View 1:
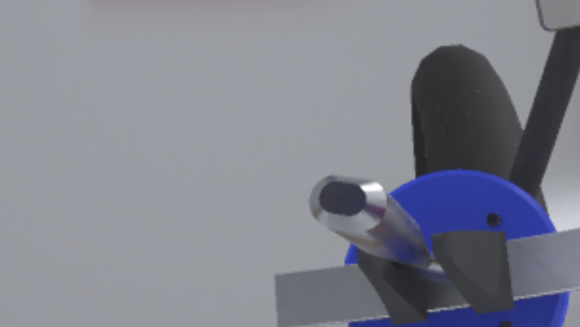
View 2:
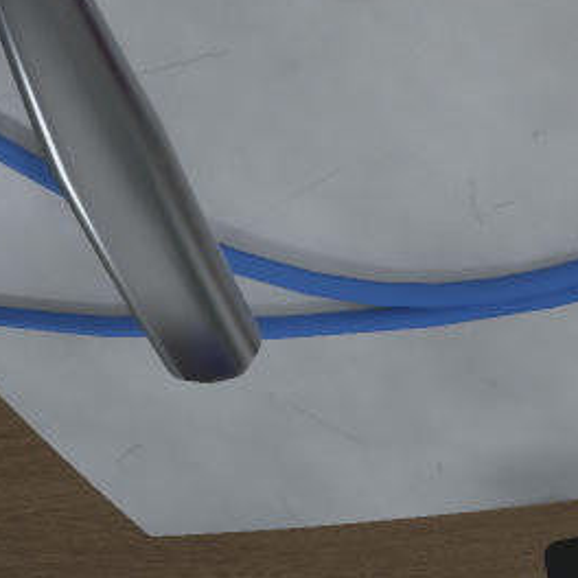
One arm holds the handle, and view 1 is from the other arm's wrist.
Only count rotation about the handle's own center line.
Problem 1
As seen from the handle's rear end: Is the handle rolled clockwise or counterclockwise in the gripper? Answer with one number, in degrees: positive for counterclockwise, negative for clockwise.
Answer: +17.3

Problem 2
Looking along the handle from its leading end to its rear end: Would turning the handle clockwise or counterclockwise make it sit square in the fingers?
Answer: counterclockwise

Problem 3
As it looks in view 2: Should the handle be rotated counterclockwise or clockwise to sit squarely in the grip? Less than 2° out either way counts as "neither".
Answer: clockwise

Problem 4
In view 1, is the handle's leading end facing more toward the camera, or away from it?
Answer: toward
